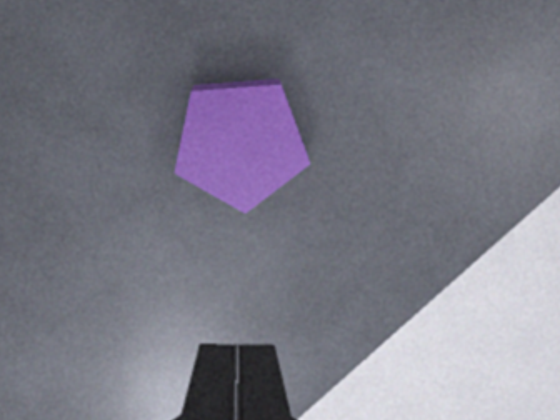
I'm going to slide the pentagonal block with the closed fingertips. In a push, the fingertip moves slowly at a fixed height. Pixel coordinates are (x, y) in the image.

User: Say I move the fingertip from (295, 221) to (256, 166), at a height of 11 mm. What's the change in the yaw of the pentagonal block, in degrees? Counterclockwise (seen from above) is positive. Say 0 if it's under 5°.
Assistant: 0
